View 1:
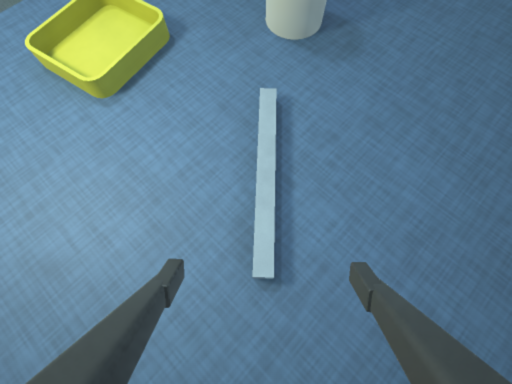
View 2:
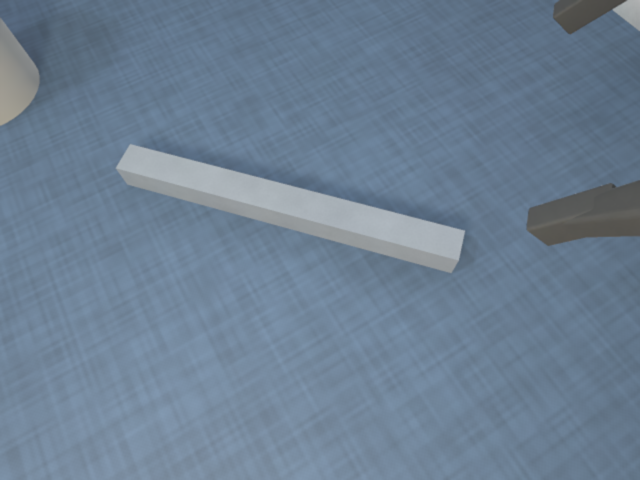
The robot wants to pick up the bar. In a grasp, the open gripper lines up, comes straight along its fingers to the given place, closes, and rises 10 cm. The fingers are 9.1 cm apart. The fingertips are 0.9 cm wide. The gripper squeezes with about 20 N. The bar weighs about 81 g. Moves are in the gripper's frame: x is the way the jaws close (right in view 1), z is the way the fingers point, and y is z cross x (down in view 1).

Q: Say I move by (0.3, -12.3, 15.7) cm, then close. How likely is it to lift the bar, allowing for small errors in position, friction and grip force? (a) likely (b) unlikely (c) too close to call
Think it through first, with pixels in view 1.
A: Open fingertips: (222, 76) and (314, 77)
Their height above the table: 8.0 cm
Way in: clear.
Between the pads: nothing. They close 7.1 cm short of it.
Answer: b

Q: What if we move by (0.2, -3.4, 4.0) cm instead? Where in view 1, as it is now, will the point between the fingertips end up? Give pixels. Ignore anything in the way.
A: (270, 193)

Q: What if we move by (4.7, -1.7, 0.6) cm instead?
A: (350, 239)

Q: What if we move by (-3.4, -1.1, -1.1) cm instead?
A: (199, 260)

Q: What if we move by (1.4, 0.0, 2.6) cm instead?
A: (287, 249)

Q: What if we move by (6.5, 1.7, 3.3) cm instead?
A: (360, 268)

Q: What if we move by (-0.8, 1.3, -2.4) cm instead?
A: (249, 319)

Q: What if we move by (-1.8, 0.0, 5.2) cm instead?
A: (240, 233)

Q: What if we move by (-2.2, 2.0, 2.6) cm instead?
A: (231, 276)
